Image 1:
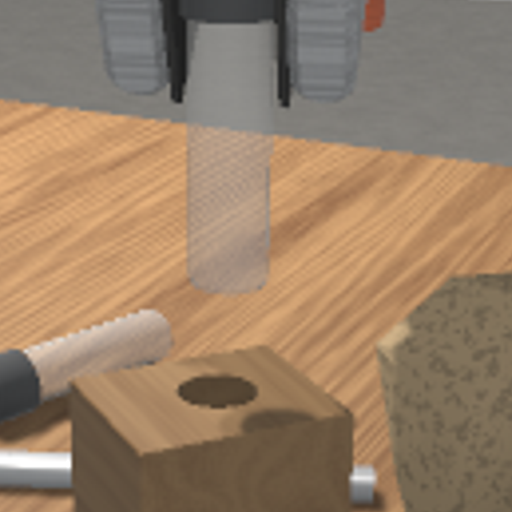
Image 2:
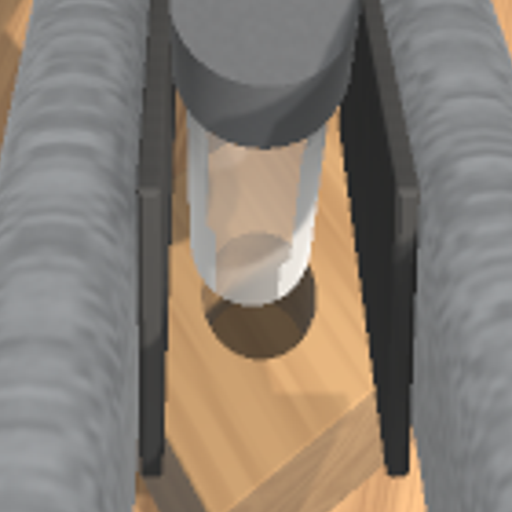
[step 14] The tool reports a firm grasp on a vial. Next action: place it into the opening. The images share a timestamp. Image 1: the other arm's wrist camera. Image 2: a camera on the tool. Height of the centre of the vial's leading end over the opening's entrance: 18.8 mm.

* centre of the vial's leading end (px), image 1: (228, 282)
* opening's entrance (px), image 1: (217, 391)
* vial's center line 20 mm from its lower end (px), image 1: (229, 161)
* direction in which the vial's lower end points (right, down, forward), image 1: [0.00, 0.92, 0.38]
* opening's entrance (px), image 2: (259, 294)
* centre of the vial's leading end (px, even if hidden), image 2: (250, 241)
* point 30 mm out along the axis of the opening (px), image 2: (266, 191)
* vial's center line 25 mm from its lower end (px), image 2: (255, 143)
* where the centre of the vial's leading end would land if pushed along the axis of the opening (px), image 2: (247, 302)
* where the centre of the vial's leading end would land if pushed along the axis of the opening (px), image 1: (227, 389)
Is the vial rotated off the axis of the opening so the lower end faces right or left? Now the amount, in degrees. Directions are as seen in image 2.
0 degrees
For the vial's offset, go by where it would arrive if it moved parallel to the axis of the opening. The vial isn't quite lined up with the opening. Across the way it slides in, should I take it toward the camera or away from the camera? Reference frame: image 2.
away
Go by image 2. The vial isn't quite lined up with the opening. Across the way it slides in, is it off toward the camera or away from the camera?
toward
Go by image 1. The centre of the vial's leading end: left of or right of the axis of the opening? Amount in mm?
1.5 mm right
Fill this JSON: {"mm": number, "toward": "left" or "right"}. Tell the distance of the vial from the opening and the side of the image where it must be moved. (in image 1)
{"mm": 1.5, "toward": "left"}
